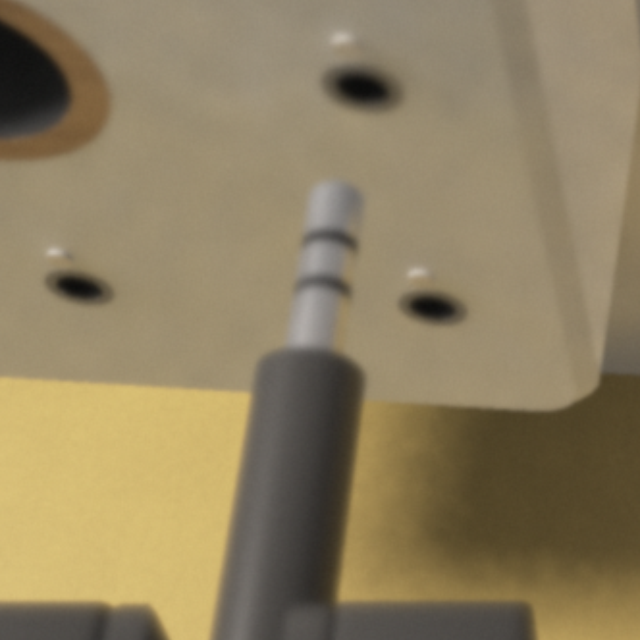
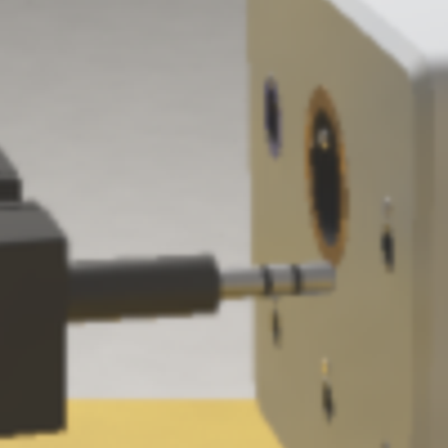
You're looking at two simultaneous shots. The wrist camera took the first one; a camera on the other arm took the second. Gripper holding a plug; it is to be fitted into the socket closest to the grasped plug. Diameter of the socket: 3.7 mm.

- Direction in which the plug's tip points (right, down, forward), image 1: [0.00, -0.77, 0.63]
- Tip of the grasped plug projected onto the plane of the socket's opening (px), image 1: (356, 116)
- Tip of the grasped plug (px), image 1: (338, 191)
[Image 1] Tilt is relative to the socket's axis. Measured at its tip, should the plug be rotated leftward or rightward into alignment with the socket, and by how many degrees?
Rightward, 4°
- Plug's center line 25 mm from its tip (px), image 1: (286, 540)
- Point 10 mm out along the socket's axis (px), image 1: (331, 215)
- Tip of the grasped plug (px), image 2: (332, 277)
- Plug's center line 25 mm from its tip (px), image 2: (114, 290)
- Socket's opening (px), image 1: (362, 88)
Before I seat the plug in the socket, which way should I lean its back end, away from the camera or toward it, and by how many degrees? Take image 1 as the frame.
Away from the camera, by 4 degrees.
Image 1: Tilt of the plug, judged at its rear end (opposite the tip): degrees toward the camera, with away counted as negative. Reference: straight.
4°
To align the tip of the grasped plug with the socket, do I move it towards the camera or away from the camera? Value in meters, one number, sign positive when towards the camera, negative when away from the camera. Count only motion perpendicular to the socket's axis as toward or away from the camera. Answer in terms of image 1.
0.003
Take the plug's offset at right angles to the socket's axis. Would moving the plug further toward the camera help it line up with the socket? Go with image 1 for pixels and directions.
Yes
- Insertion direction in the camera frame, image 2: [0.96, -0.12, 0.26]
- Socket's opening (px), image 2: (388, 248)
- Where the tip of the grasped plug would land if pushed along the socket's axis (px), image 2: (385, 273)
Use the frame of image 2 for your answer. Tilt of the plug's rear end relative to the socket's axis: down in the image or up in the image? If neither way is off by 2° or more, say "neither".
neither
